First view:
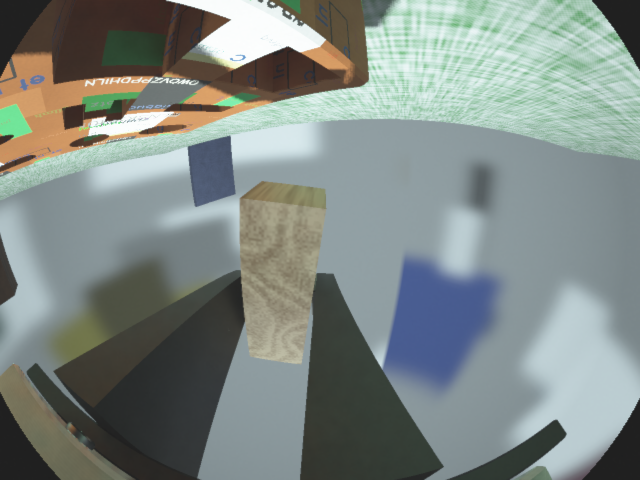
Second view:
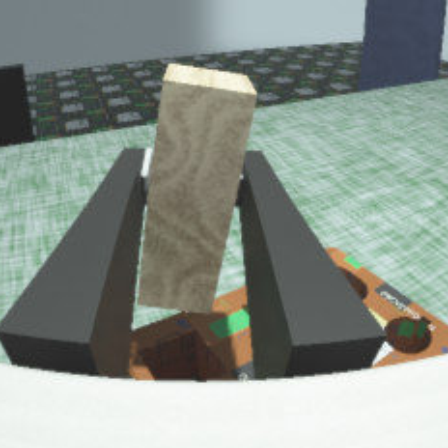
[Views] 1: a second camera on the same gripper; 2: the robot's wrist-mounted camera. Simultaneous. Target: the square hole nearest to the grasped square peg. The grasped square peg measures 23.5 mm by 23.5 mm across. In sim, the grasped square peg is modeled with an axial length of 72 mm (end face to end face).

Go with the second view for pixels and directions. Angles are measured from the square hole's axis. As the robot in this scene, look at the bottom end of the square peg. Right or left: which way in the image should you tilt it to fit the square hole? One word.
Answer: right
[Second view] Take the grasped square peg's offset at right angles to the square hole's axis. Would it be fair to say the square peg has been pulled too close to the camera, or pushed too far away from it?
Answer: pushed
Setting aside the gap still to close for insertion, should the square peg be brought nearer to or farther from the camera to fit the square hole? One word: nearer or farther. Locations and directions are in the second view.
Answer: nearer
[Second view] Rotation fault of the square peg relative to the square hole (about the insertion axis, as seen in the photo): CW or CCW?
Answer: CW
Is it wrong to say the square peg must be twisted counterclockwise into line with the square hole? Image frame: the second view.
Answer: No
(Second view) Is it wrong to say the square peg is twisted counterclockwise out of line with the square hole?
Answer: Yes
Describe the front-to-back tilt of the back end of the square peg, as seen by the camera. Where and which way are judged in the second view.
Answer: Leaning away from the camera
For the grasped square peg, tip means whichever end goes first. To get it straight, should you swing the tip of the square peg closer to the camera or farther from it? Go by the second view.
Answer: farther
